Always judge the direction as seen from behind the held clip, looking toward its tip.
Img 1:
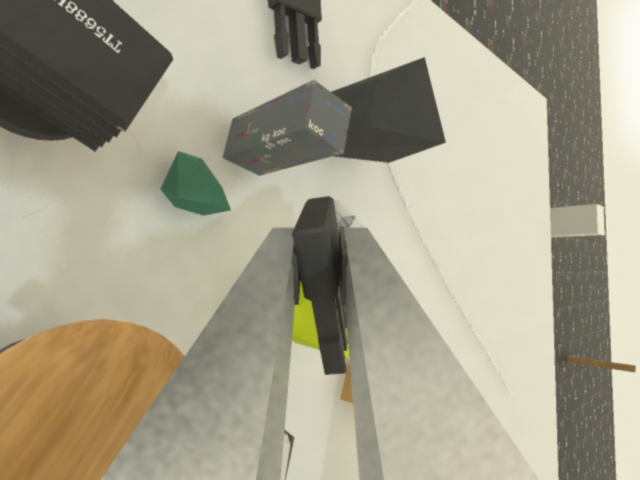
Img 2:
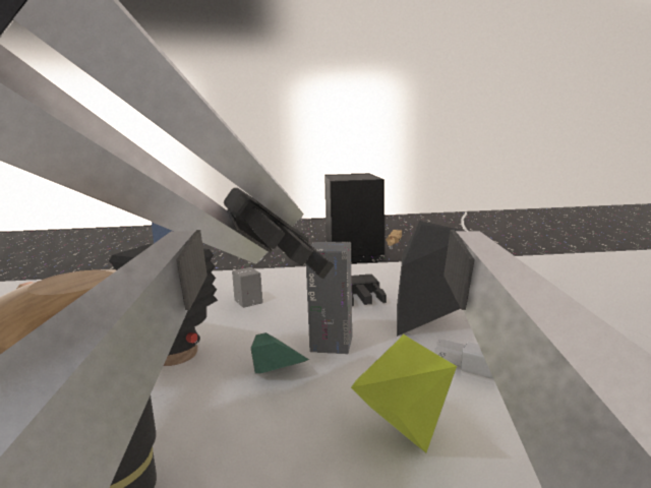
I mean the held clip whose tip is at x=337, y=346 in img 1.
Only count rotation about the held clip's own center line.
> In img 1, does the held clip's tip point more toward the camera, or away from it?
Away

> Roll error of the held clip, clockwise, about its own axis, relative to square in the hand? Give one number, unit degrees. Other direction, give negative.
5
